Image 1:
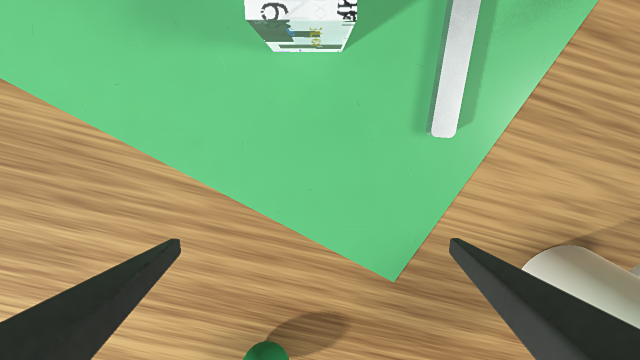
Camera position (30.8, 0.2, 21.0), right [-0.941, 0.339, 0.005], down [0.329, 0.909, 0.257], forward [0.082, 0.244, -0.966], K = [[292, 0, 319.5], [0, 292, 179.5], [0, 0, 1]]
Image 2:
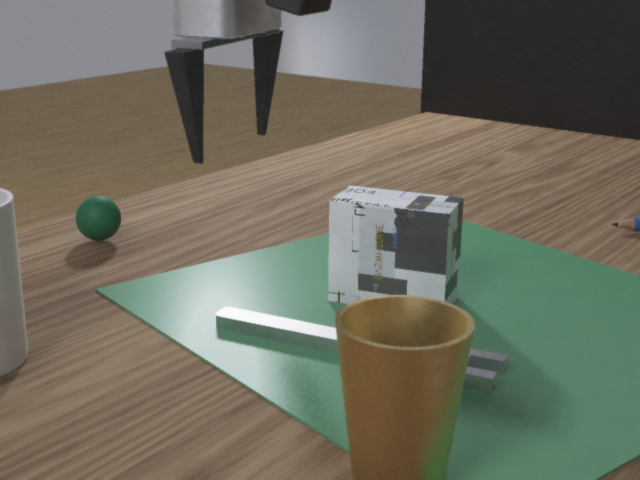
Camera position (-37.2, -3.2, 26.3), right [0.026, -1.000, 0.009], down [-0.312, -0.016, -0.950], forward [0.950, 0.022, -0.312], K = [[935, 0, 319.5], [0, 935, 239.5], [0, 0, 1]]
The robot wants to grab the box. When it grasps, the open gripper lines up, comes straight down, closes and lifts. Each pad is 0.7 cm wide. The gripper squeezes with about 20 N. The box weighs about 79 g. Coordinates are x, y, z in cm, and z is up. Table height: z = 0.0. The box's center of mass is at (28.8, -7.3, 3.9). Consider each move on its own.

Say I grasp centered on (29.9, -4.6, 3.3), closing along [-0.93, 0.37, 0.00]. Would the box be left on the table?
No

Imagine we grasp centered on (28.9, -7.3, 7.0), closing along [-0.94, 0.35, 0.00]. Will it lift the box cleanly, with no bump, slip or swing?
Yes.

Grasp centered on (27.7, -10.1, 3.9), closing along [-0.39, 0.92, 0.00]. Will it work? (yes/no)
no

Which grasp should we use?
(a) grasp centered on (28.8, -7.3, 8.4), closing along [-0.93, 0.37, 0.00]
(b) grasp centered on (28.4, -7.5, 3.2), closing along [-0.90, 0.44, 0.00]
(b)

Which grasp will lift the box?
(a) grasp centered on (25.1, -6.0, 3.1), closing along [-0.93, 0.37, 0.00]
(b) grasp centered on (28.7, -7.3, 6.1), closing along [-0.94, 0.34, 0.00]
(b)

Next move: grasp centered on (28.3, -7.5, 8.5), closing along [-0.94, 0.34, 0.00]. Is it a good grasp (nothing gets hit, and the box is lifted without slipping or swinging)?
No

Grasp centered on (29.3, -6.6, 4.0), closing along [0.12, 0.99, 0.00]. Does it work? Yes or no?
No

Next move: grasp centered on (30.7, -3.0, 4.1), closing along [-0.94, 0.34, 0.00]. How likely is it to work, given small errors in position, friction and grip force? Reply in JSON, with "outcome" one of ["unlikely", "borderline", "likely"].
{"outcome": "borderline"}
